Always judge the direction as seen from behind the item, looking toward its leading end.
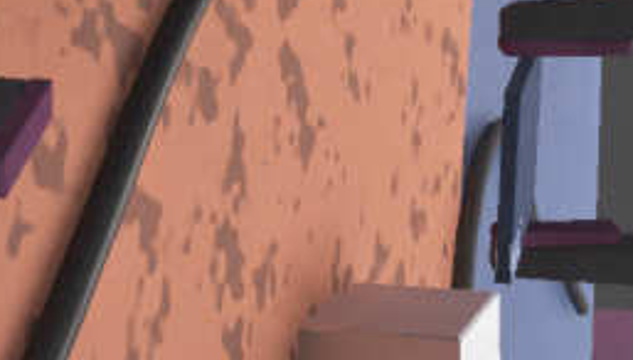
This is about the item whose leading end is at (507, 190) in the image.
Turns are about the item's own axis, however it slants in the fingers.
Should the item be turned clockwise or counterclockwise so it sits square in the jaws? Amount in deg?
1 deg clockwise

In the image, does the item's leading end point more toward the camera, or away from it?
toward
